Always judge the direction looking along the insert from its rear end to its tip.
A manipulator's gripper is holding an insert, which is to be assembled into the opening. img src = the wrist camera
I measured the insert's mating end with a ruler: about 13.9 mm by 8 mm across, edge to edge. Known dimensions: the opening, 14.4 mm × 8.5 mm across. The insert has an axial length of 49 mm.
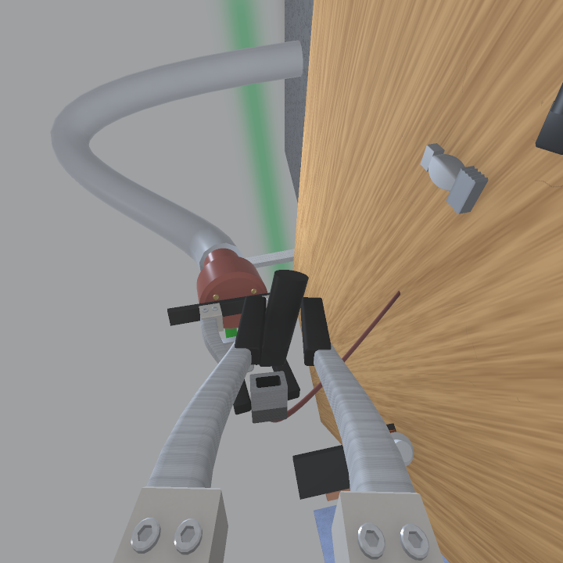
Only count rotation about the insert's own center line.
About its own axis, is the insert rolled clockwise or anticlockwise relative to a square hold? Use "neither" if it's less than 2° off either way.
Anticlockwise
